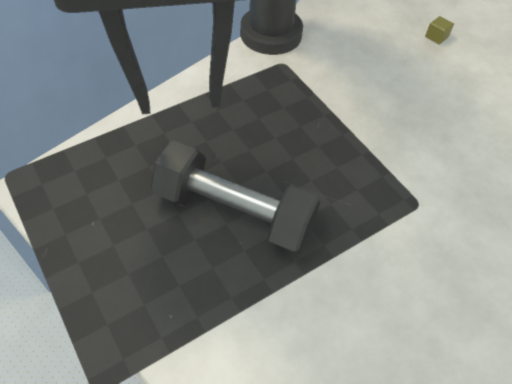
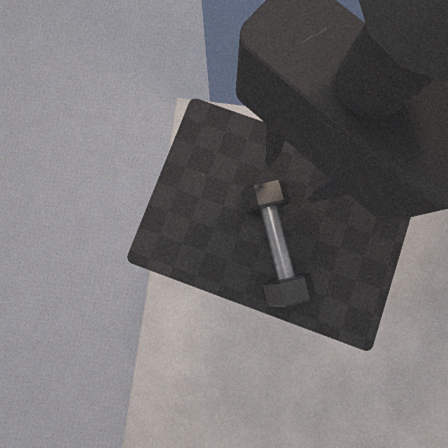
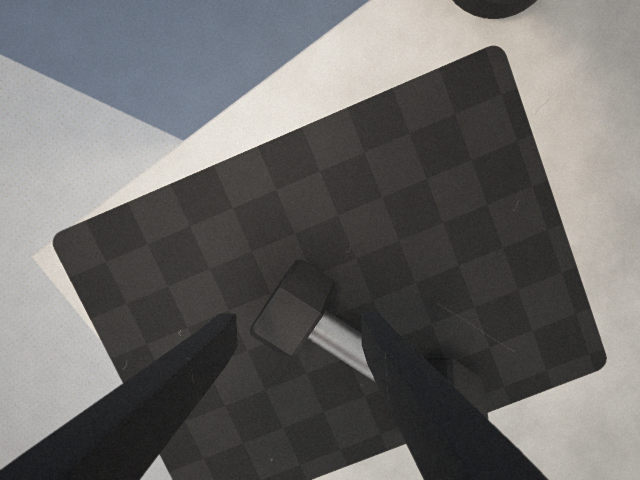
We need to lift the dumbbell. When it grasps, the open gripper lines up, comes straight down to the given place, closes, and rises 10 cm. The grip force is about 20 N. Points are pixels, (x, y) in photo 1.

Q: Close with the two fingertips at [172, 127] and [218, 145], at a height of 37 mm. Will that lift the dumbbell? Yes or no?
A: No
